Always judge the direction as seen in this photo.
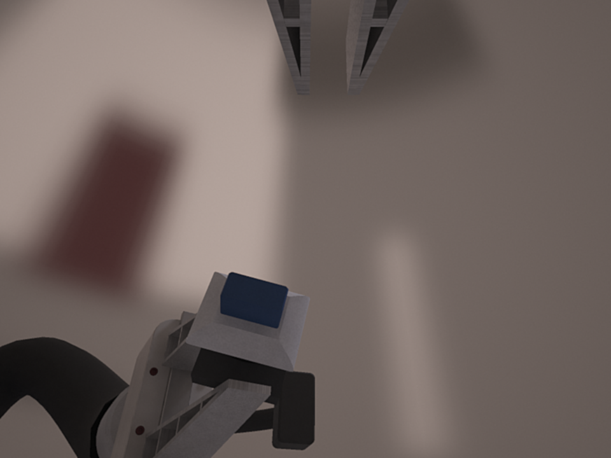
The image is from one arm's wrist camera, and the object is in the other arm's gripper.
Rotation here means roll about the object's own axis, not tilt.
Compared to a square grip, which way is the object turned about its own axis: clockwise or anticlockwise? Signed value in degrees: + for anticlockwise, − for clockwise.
-11.1
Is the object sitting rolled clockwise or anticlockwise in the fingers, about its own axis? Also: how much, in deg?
Clockwise, 11.1 degrees
